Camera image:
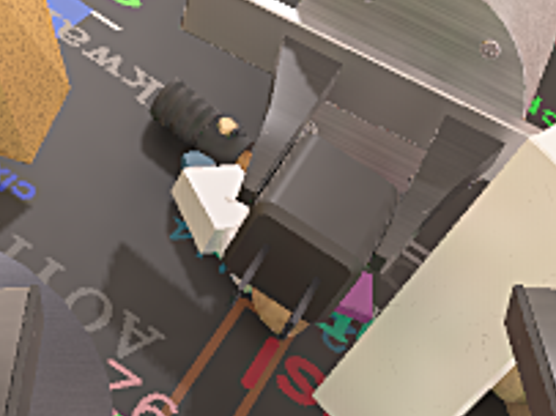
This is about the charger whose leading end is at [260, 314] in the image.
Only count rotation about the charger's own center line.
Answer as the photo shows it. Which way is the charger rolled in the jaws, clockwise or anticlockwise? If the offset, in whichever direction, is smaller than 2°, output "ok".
Clockwise

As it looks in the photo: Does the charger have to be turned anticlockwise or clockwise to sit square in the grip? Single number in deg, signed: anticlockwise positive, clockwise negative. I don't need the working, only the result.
8
